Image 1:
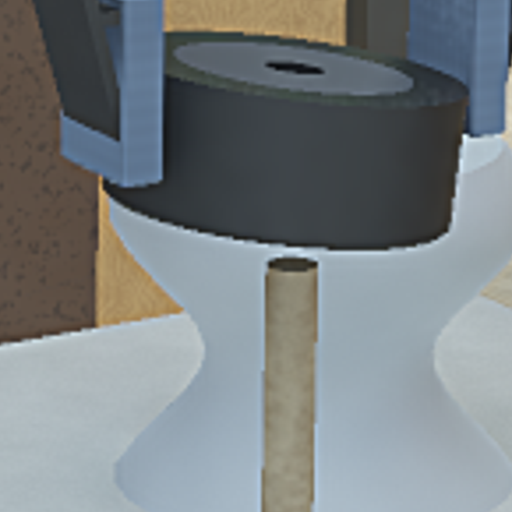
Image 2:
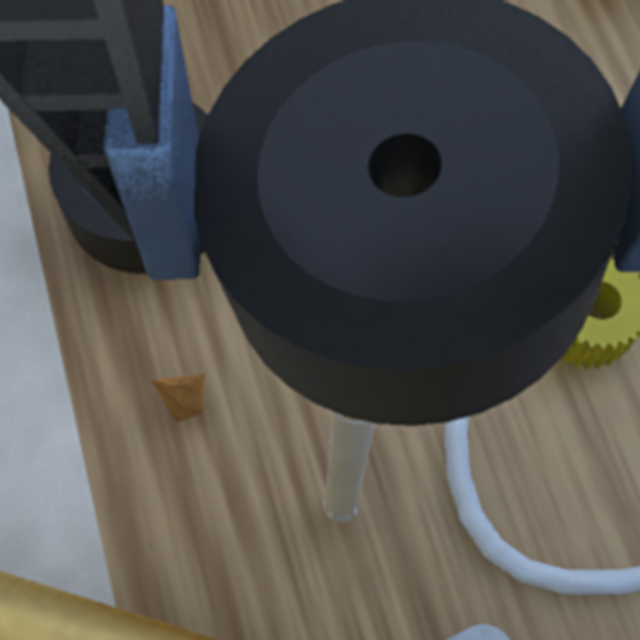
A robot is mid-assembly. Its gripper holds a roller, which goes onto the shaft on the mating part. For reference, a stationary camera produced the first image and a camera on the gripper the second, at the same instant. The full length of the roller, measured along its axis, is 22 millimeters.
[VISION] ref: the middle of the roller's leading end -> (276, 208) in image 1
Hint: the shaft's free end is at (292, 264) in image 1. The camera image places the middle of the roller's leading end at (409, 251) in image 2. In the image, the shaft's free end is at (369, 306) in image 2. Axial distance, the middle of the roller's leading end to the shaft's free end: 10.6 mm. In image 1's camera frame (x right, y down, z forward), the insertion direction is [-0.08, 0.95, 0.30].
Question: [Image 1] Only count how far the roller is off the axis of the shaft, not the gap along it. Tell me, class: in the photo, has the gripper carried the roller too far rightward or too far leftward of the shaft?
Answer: It has carried it too far leftward.
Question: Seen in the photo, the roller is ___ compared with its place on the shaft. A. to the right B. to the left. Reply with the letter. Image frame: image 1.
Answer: B
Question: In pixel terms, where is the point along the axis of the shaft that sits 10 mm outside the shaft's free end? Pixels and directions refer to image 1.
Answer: (293, 202)
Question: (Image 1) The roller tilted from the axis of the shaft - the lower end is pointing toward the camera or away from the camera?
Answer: toward
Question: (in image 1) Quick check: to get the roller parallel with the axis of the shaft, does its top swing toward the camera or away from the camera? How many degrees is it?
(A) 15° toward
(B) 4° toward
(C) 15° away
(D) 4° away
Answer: B
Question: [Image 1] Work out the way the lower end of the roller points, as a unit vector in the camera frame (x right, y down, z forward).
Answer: [-0.16, 0.97, 0.20]
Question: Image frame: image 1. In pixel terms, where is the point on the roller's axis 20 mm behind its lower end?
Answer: (293, 80)
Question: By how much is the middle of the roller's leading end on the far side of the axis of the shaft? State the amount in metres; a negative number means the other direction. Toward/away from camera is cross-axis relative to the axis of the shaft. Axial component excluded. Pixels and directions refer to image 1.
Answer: -0.0057
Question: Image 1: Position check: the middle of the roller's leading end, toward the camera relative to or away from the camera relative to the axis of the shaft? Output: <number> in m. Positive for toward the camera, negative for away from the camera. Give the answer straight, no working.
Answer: +0.0057
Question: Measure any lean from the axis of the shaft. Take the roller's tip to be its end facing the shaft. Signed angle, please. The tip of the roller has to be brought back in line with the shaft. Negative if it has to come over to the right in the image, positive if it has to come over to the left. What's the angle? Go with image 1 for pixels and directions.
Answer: -6°
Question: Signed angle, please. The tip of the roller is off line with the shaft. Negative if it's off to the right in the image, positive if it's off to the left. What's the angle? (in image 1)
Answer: 6°
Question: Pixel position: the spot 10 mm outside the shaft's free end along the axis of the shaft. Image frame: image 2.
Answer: (373, 276)
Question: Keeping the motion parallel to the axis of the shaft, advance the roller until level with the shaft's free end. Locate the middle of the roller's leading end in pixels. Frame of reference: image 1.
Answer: (275, 275)
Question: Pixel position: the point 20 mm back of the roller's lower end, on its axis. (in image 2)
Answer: (405, 173)
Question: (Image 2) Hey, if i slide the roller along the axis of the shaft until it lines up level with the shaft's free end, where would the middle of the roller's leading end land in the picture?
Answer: (402, 285)
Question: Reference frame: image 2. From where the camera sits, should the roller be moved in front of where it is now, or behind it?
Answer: in front
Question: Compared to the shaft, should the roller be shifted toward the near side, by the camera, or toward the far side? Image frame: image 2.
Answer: Toward the near side, 4.5 mm.
